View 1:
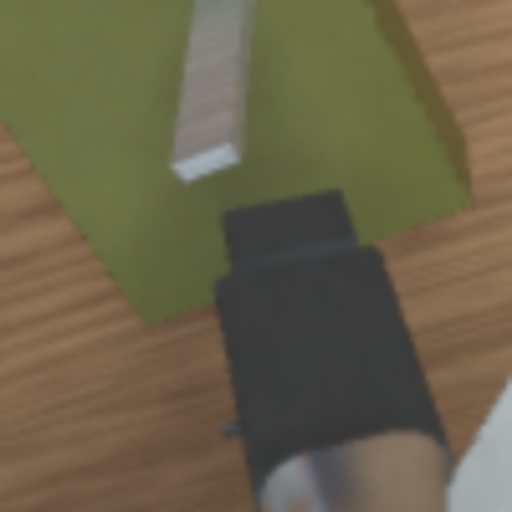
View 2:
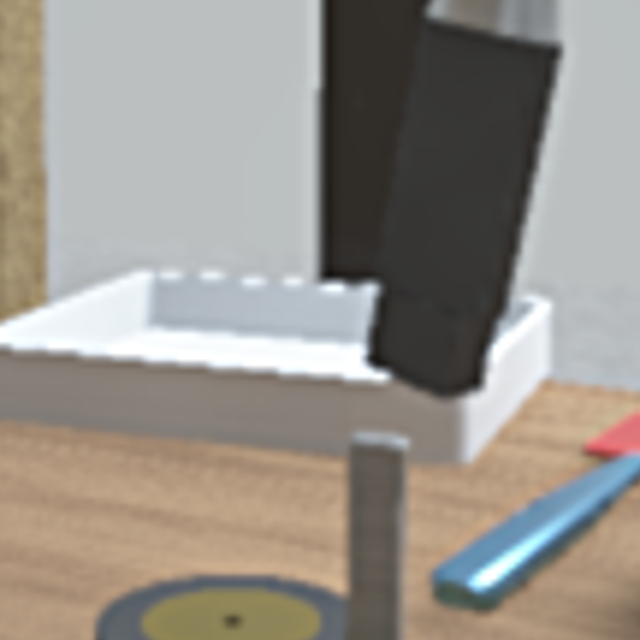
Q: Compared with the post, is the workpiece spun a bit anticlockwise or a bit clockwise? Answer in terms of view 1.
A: clockwise
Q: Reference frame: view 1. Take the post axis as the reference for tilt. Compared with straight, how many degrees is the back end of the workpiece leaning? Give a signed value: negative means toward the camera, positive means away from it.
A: -5.1°
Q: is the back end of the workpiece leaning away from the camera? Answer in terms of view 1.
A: no
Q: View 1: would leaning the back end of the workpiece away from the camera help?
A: yes
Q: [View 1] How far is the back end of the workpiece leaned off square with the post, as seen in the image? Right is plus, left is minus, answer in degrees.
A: 9.2°
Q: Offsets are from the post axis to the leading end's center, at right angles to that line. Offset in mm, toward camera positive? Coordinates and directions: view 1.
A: -1.2 mm
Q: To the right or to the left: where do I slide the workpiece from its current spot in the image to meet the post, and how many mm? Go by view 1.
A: To the left, 9.0 mm
